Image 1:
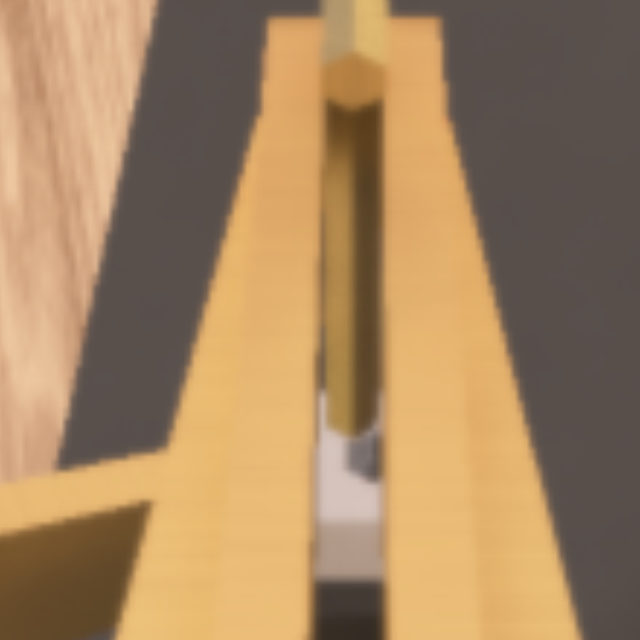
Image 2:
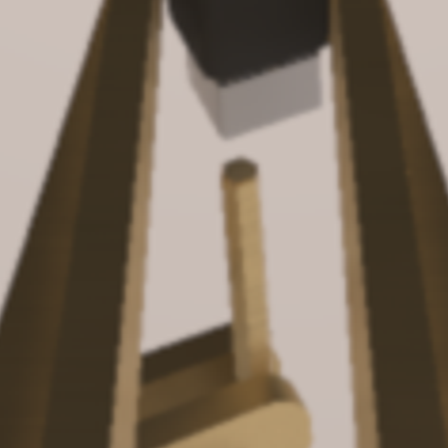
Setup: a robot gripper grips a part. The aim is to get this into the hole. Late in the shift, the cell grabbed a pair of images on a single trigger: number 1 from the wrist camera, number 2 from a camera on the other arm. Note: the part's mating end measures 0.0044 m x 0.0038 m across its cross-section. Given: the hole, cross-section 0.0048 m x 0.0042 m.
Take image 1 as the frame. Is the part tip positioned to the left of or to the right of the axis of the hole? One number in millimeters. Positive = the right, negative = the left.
-1.8

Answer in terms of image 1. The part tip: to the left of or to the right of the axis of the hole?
left

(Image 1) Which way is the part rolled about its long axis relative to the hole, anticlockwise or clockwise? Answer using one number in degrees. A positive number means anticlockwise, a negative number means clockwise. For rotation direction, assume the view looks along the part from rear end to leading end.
-1.7

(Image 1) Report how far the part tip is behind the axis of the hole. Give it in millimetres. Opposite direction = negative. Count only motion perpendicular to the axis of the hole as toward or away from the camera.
-3.1
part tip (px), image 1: (350, 417)
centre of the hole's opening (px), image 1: (373, 454)
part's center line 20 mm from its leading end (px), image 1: (352, 213)
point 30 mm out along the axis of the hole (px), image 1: (384, 154)
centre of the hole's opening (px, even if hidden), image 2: (254, 90)
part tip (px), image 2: (239, 169)
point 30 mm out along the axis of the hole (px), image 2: (268, 314)
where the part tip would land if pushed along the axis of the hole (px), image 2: (235, 111)
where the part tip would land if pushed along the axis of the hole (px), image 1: (348, 488)
